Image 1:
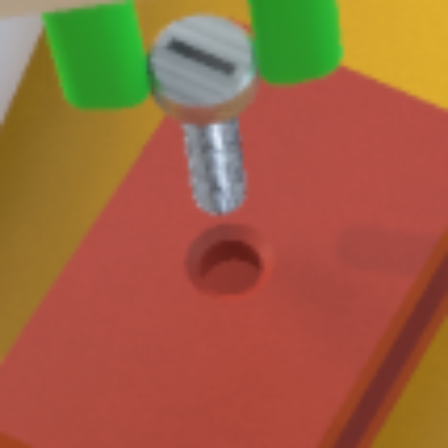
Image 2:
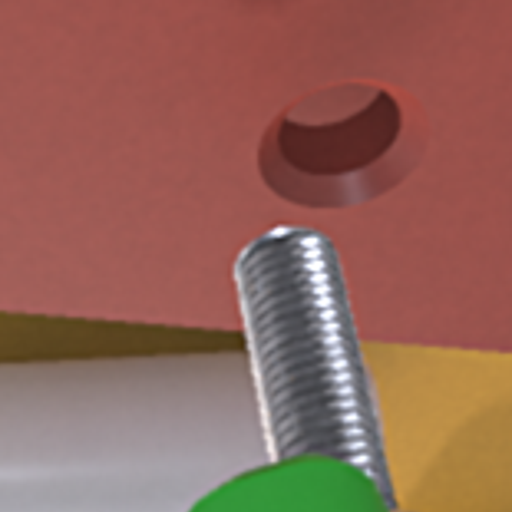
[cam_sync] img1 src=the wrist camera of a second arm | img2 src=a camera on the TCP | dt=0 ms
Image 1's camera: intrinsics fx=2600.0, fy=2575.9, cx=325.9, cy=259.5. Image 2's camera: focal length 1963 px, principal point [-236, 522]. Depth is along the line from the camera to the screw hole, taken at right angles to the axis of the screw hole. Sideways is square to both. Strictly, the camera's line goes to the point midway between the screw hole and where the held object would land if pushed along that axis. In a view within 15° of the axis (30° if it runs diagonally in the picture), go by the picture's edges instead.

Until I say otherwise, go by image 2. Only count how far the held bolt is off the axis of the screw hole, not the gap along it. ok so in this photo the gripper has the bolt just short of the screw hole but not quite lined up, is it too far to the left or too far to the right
too far to the left

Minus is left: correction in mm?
3.9 mm

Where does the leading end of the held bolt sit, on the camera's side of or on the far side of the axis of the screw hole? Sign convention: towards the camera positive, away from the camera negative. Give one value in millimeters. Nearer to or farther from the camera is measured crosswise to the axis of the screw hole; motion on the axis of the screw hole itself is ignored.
-0.6
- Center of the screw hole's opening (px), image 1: [229, 261]
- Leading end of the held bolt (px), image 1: [219, 193]
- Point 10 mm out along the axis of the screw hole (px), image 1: [222, 207]
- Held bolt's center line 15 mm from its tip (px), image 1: [208, 106]
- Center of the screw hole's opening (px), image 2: [343, 146]
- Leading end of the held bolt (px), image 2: [285, 260]
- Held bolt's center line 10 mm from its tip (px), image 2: [318, 414]
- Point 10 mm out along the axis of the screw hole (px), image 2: [379, 289]
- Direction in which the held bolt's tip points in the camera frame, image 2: [0.01, -0.79, 0.61]
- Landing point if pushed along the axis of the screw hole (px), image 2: [267, 176]
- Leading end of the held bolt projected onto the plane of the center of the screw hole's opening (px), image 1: [224, 225]
